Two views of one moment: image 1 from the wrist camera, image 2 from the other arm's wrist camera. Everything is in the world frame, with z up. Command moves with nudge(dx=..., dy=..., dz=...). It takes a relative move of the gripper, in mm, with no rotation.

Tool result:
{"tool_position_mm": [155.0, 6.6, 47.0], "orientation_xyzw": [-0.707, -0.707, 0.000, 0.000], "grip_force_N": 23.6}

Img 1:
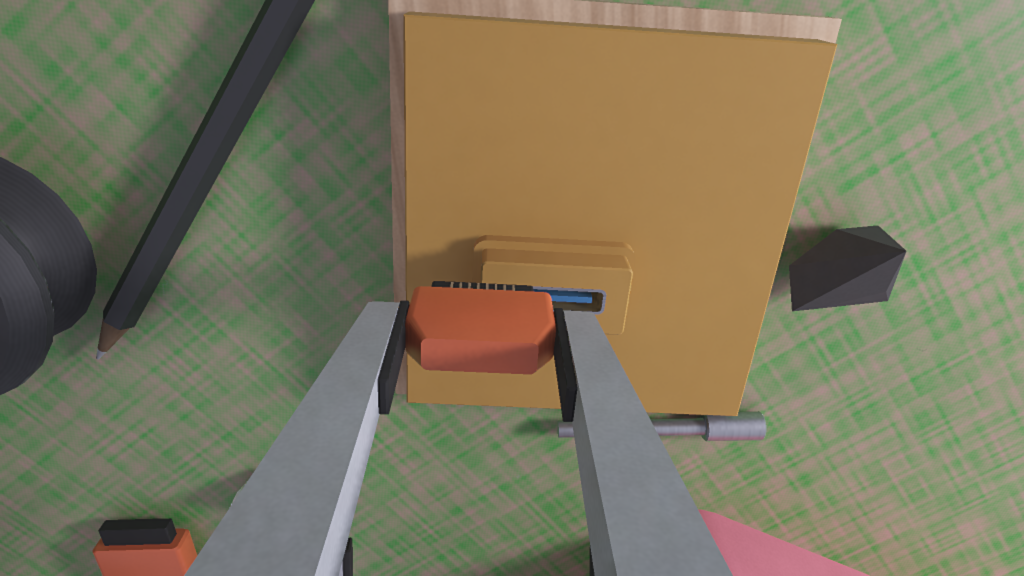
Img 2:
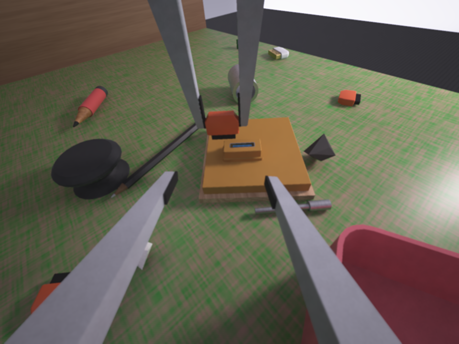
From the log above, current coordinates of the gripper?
[155.0, 6.6, 47.0]

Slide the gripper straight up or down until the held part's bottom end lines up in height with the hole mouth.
nudge(dx=0.0, dy=0.0, dz=-6.1)
